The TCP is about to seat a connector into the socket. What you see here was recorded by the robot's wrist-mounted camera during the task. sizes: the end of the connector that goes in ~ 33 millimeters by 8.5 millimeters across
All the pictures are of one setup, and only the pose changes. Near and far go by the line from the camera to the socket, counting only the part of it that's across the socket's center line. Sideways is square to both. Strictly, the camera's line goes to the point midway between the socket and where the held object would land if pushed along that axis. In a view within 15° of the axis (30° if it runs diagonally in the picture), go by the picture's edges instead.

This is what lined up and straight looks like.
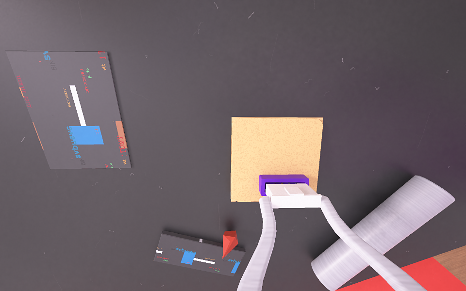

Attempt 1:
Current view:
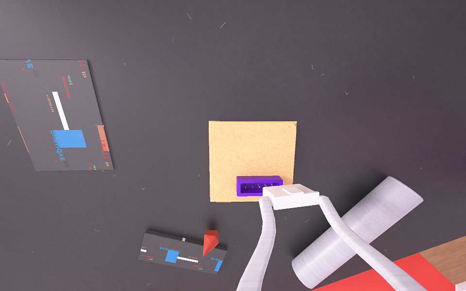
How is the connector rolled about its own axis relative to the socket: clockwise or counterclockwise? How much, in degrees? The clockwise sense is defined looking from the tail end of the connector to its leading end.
0°
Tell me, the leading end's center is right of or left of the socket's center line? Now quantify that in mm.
14 mm right
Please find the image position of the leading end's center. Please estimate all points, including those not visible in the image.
[281, 190]
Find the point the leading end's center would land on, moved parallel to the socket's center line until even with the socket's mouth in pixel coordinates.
[277, 185]

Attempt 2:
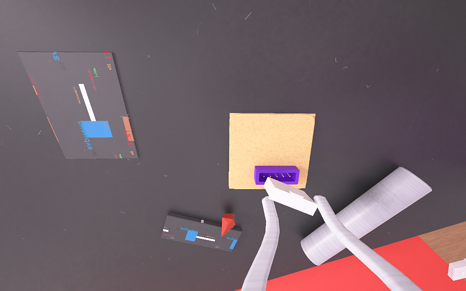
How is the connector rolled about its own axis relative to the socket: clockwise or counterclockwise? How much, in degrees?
23° clockwise
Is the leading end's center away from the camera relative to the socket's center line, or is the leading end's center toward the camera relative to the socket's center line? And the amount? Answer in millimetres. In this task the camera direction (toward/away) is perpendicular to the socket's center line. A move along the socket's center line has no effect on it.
0 mm
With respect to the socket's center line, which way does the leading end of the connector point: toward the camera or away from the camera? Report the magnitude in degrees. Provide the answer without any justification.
5° away
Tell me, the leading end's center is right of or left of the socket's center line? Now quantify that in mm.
0 mm
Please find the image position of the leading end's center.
[284, 188]
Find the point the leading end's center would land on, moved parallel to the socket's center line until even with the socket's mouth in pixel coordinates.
[277, 177]

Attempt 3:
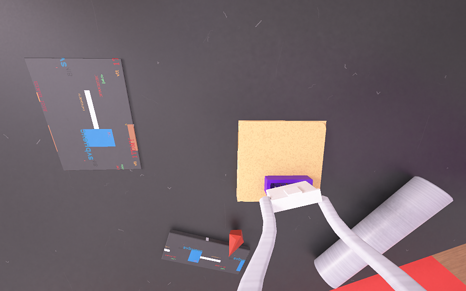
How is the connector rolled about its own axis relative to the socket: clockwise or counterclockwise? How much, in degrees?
13° counterclockwise
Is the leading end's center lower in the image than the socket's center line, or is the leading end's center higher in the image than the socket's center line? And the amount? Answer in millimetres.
2 mm higher
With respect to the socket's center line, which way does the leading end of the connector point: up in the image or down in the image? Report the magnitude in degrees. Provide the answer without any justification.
5° down
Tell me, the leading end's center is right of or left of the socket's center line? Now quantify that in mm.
5 mm left
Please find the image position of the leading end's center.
[286, 190]
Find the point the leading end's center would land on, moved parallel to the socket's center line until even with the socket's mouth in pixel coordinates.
[283, 185]

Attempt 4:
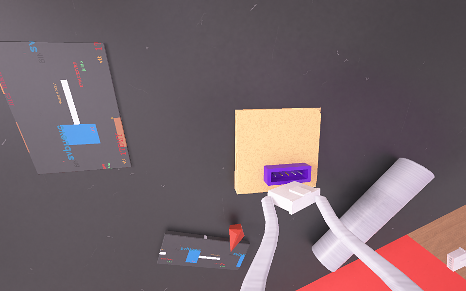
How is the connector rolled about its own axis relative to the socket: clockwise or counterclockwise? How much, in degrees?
2° clockwise
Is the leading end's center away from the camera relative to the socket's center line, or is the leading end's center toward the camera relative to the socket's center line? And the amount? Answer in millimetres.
4 mm toward
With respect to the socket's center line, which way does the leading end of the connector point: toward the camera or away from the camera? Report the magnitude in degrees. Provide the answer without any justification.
21° toward
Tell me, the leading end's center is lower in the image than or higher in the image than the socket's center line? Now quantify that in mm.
13 mm lower
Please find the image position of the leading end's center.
[281, 190]
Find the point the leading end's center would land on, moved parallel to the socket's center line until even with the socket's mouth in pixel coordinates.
[276, 184]

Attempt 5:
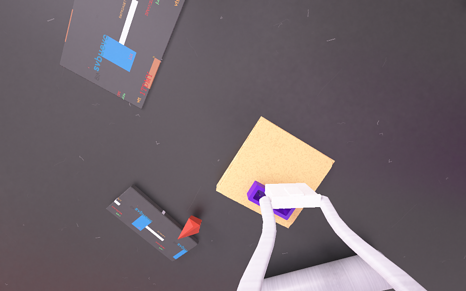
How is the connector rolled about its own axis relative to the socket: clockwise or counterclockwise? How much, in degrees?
30° counterclockwise
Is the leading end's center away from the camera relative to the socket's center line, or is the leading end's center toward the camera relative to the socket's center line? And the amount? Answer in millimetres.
7 mm toward
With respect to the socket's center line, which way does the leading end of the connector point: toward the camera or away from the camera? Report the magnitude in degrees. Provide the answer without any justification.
2° toward
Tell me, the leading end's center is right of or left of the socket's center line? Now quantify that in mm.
15 mm right
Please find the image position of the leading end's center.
[285, 188]
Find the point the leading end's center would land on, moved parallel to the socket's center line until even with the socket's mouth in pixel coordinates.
[284, 187]

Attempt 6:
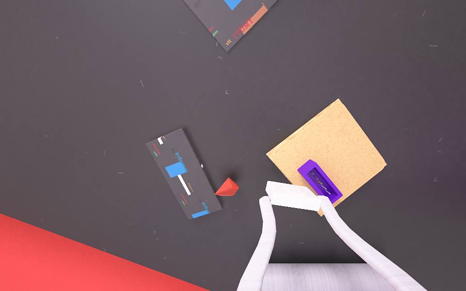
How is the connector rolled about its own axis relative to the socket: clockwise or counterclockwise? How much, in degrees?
38° counterclockwise
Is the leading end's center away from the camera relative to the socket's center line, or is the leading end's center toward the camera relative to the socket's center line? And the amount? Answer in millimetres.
21 mm toward
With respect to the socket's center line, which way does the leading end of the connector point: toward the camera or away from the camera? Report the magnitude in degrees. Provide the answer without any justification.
0°
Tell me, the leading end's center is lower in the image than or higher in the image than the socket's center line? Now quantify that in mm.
23 mm lower
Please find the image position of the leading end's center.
[286, 188]
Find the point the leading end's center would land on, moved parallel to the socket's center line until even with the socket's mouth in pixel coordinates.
[285, 187]

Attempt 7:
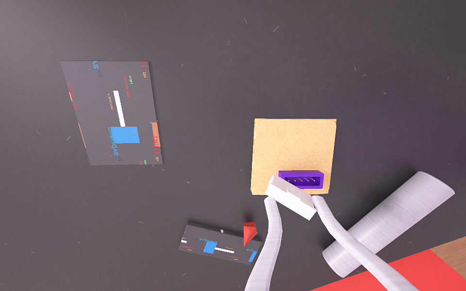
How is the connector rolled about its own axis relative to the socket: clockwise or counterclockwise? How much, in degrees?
26° clockwise
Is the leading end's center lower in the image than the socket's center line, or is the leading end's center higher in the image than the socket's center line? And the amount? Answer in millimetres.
2 mm higher
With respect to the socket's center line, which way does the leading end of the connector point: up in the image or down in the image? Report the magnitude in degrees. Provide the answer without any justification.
1° up
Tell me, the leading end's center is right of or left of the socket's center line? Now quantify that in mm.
19 mm left
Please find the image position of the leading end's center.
[289, 188]
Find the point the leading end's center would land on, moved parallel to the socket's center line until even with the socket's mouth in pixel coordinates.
[281, 179]
